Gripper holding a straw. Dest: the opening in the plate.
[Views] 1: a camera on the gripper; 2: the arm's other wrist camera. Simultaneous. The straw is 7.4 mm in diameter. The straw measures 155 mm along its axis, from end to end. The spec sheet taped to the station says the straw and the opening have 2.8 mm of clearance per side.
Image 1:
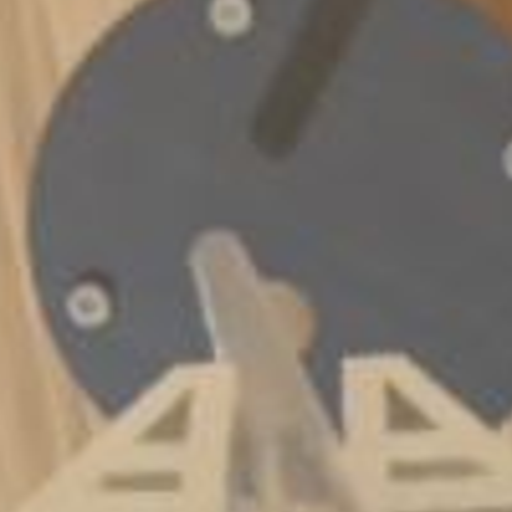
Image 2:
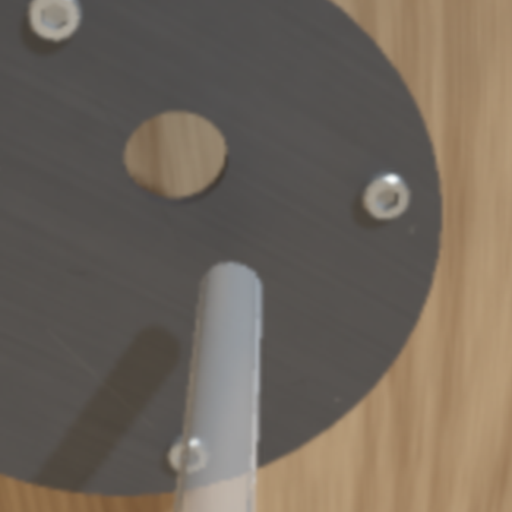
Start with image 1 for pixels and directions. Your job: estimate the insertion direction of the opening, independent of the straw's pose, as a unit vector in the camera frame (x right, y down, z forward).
[0.08, -0.06, 0.99]
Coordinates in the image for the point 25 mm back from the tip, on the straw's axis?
(227, 282)
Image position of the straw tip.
(217, 255)
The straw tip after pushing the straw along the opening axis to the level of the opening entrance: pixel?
(225, 244)
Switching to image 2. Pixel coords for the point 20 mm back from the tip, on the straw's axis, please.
(223, 385)
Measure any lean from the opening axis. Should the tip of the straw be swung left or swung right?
It should be swung left.
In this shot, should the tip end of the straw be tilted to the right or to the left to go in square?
It should be tilted to the left.
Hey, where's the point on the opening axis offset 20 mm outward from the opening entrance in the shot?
(189, 233)
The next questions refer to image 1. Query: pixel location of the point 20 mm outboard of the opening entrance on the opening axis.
(261, 351)
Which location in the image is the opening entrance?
(271, 324)
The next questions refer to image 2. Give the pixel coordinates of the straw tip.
(230, 289)
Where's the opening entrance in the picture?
(176, 160)
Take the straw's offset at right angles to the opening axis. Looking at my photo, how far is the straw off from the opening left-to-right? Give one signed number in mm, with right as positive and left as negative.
+3.3 mm
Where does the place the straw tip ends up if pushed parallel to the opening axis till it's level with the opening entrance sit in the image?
(220, 246)
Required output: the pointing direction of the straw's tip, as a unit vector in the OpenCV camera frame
[0.12, -0.63, 0.77]
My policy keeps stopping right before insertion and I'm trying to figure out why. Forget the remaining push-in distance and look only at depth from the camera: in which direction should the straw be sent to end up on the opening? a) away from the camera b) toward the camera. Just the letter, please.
b
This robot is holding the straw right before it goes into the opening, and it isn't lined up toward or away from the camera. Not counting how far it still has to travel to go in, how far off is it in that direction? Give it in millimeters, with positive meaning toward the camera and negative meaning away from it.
-13.4 mm
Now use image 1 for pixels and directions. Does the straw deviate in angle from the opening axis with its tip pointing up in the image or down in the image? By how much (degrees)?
1° down
